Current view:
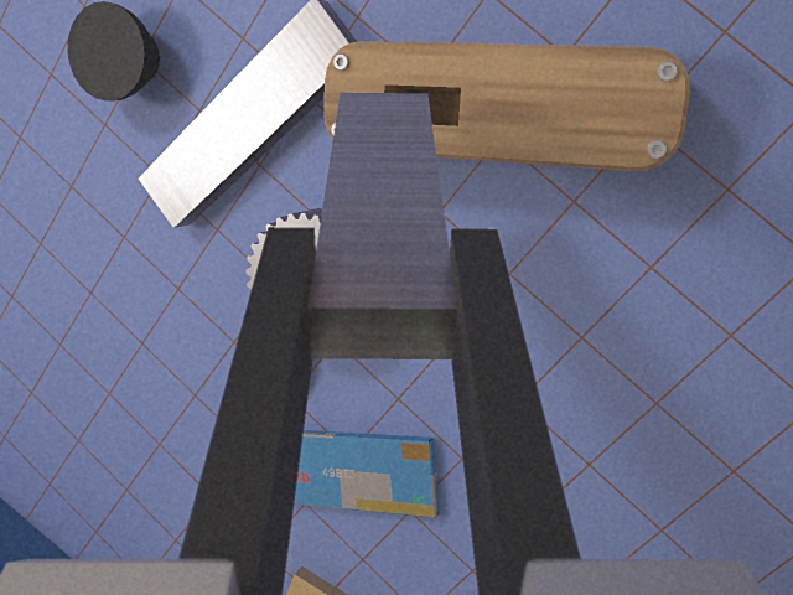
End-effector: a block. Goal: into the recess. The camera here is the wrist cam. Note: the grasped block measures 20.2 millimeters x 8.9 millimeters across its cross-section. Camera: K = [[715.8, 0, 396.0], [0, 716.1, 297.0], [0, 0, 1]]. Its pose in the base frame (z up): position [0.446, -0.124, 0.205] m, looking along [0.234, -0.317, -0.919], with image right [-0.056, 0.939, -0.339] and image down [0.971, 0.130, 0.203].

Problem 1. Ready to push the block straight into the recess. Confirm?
No. Tilt the block's back end 20 deg toward the top of the picture and 23 deg to the far side, pivoting on its tip. Move the block 2.6 mm toward the top of the picture and 1.7 mm to the near side. Then guide it straight in.

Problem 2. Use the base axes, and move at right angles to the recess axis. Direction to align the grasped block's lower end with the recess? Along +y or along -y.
+y

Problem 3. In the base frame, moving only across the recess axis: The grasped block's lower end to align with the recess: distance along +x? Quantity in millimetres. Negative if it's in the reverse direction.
-2.5

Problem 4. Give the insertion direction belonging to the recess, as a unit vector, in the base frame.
[0.00, 0.00, -1.00]

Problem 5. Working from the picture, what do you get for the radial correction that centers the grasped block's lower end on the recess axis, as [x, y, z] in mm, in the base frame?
[-2.5, 1.9, 0.0]

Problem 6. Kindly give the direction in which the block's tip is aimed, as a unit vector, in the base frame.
[-0.37, -0.35, -0.86]

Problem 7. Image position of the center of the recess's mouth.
[421, 105]

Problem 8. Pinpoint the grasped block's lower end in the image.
[383, 111]

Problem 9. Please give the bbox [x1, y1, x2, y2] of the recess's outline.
[382, 84, 461, 126]

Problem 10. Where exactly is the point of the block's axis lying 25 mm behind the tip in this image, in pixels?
[383, 156]

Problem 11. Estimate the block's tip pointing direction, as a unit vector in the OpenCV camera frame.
[-0.01, -0.58, 0.82]

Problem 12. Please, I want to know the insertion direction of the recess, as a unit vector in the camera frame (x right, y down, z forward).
[0.34, -0.20, 0.92]

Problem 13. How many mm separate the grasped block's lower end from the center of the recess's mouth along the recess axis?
21.8 mm

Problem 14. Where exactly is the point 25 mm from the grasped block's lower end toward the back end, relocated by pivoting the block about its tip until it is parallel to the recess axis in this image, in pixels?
[339, 107]

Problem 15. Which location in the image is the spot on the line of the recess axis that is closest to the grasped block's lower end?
[392, 101]

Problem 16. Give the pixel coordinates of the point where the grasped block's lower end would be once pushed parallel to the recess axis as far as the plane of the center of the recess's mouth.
[413, 114]
